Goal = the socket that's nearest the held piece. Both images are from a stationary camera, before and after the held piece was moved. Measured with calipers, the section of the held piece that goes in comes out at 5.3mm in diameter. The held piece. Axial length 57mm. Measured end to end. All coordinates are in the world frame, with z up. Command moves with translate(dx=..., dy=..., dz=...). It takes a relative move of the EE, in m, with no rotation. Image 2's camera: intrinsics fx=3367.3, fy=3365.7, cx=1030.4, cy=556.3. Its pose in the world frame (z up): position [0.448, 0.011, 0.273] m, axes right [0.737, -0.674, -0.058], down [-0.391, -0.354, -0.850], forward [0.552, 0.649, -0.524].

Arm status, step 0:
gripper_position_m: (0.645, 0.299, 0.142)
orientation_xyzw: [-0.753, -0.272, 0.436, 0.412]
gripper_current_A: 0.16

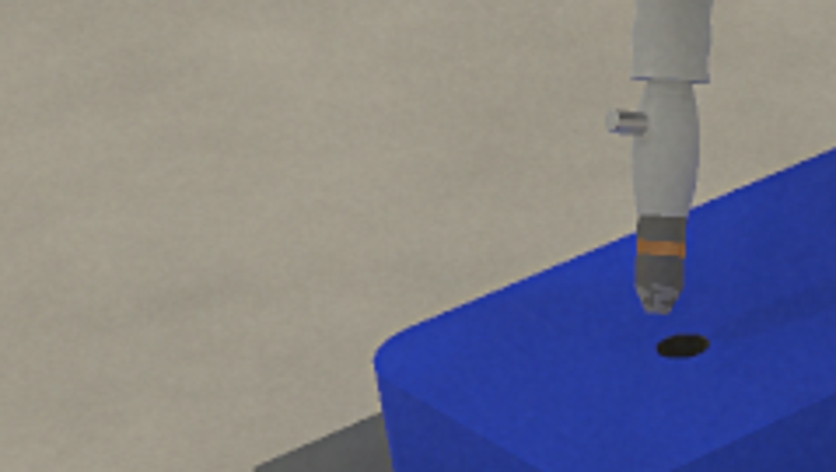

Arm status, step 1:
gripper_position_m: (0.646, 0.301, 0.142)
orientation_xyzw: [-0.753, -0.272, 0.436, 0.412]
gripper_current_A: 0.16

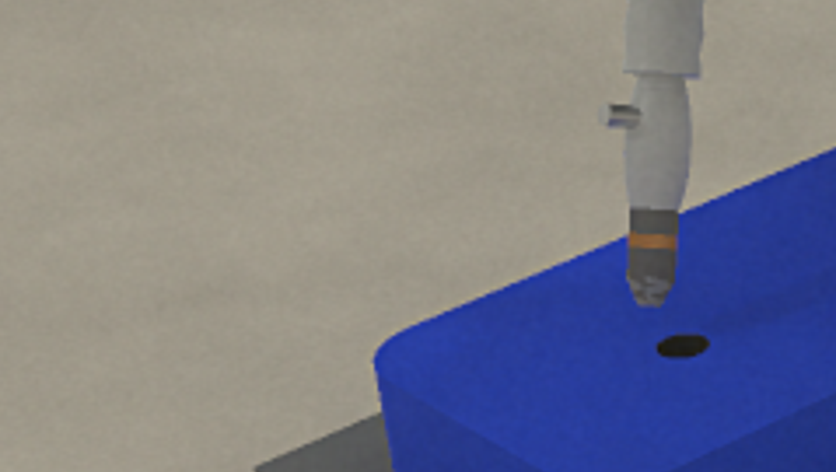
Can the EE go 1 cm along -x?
translate(dx=-0.010, dy=0.000, dz=0.000)
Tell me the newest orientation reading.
[-0.753, -0.272, 0.436, 0.412]
